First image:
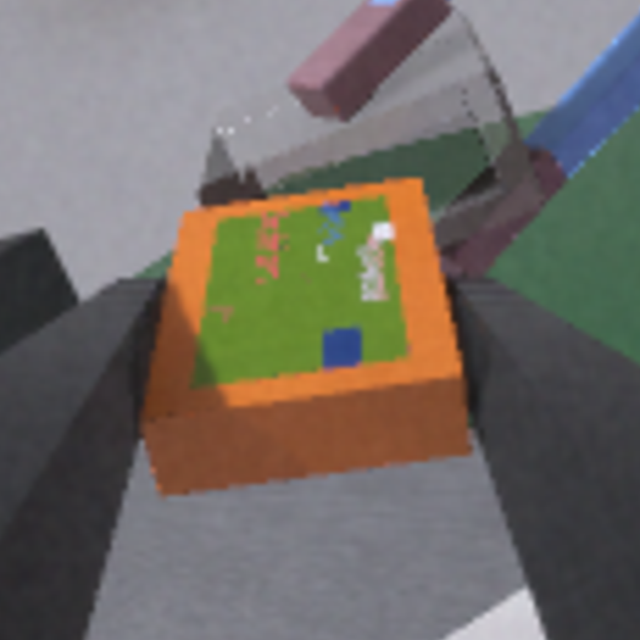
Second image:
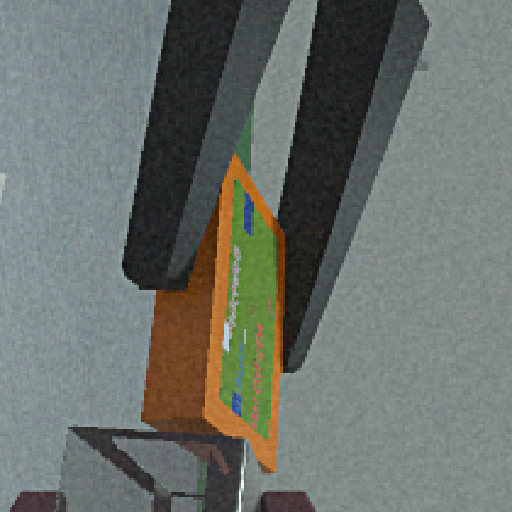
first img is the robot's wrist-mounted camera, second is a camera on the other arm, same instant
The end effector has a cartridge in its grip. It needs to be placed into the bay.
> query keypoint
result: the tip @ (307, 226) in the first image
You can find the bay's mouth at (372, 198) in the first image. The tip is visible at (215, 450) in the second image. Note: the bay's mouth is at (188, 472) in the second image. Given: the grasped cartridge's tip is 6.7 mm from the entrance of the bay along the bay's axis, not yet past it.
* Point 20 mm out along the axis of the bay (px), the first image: (380, 249)
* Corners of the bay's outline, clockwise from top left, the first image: (242, 206), (472, 114), (501, 189), (277, 277)
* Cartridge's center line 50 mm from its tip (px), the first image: (307, 406)
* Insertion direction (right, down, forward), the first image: [-0.05, -0.42, 0.90]
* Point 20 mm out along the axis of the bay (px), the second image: (201, 361)
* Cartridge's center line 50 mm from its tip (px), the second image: (232, 219)
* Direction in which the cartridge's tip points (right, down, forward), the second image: [-0.10, 0.95, -0.31]
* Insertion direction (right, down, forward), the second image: [-0.12, 0.95, -0.28]
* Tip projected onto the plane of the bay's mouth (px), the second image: (211, 485)
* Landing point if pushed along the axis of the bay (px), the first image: (306, 209)
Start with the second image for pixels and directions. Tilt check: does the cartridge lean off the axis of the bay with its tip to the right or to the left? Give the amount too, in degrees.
Right, 1°
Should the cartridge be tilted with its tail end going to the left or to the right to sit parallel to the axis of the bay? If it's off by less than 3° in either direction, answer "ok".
ok
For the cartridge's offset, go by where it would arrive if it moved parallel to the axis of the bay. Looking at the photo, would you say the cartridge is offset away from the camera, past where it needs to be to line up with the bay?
Yes
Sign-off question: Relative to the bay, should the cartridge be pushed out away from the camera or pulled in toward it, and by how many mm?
In toward the camera, 10 mm
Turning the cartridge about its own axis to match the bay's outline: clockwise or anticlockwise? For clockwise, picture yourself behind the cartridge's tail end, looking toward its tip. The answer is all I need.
Anticlockwise
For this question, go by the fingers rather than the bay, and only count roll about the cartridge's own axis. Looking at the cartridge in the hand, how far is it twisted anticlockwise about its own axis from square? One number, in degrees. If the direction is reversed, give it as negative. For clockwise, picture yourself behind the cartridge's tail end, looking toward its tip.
+9
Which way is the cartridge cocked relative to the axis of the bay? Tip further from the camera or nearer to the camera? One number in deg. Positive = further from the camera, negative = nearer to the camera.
-2
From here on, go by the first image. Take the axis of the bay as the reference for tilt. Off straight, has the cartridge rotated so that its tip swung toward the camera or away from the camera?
Toward the camera
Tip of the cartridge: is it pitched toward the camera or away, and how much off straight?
Toward, 2°
